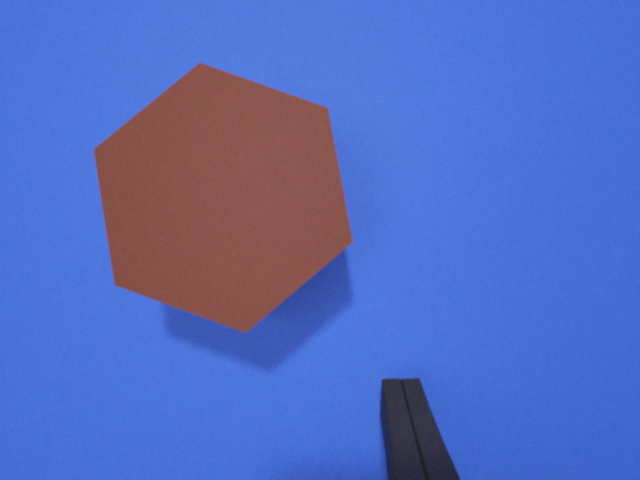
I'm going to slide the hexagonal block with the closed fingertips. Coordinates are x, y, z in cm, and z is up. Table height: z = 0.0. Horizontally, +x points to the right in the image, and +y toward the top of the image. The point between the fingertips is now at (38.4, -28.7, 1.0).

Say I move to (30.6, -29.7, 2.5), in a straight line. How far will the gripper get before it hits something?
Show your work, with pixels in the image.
Path of the gripper's tip: (399, 395) to (98, 451)
Height above the table: 1.0 cm to 2.5 cm
Nothing is in the way.
Answer: All the way

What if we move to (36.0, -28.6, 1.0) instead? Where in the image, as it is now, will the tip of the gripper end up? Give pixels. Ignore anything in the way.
(312, 390)

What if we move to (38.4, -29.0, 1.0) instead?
(399, 405)

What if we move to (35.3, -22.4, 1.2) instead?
(289, 173)

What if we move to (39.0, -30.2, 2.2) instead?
(430, 467)
